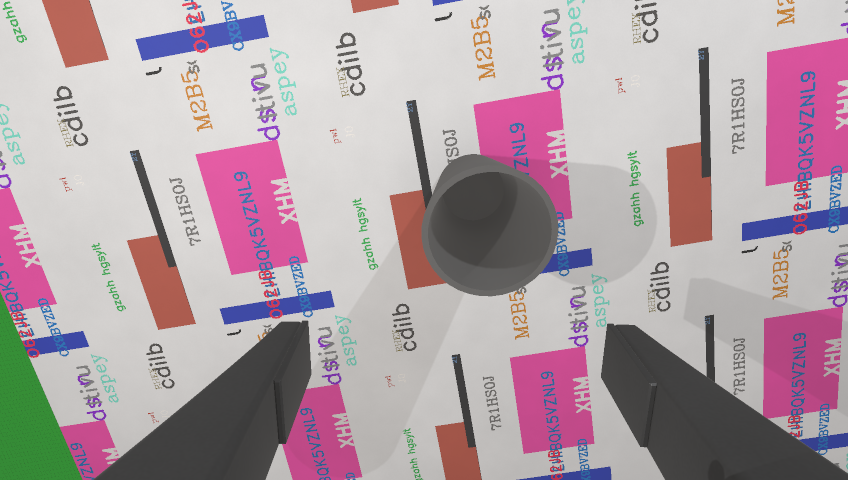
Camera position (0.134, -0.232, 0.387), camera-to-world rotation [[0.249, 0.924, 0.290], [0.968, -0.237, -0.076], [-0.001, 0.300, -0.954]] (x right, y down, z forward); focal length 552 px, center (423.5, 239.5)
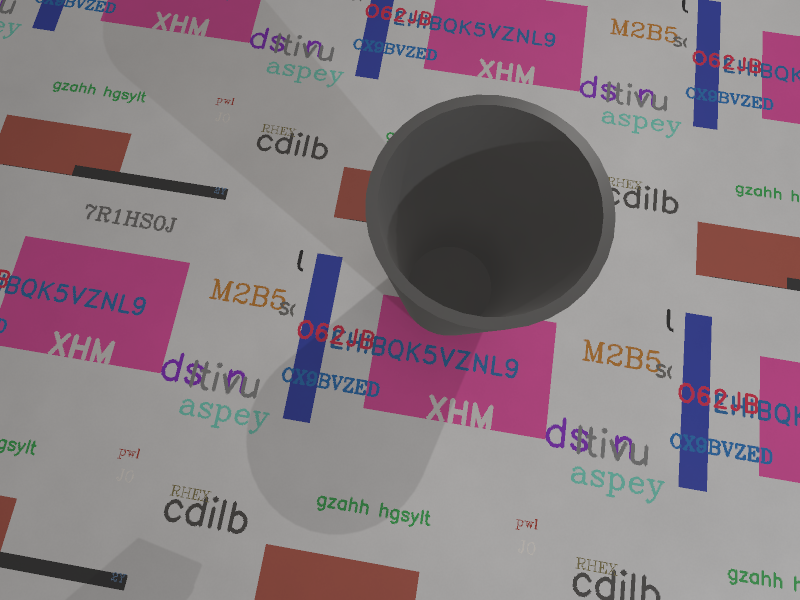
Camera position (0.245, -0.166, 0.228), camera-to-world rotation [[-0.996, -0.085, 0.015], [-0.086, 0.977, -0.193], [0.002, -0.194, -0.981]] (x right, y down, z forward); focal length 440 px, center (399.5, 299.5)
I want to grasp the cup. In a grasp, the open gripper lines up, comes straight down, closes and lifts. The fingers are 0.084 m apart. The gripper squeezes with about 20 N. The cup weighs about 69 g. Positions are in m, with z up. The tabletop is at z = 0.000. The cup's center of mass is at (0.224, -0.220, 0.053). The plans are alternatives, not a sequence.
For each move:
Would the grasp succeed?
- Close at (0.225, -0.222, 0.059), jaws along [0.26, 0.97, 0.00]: Yes.
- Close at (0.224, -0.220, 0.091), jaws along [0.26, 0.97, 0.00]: Yes.
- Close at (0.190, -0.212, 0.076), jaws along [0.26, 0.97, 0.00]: No.
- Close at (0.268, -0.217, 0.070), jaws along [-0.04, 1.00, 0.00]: No.
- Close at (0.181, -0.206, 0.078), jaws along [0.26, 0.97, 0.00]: No.
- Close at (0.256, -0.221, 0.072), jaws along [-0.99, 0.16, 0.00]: Yes.
